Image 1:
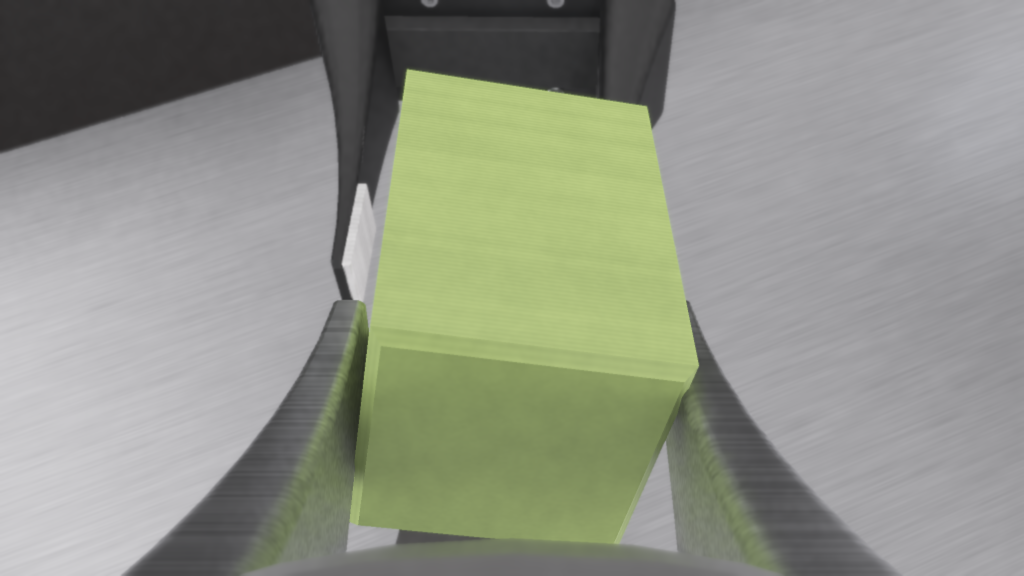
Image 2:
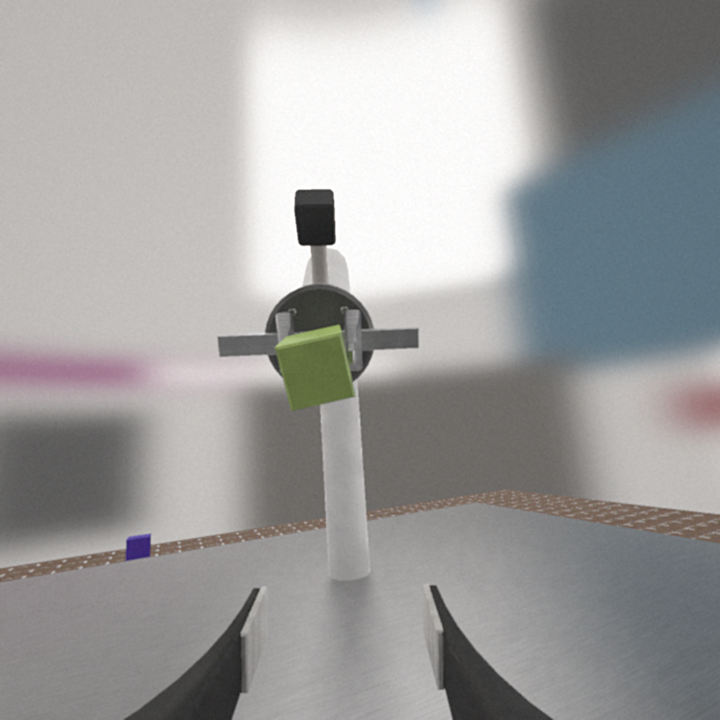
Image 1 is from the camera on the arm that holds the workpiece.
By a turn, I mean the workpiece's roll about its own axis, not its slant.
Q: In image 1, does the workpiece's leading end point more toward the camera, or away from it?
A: Away
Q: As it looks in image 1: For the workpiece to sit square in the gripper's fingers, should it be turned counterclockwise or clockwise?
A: Counterclockwise
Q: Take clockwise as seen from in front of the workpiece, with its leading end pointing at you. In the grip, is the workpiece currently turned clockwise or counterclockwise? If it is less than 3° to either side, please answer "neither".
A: Counterclockwise
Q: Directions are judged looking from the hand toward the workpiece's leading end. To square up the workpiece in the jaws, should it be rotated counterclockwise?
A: Yes
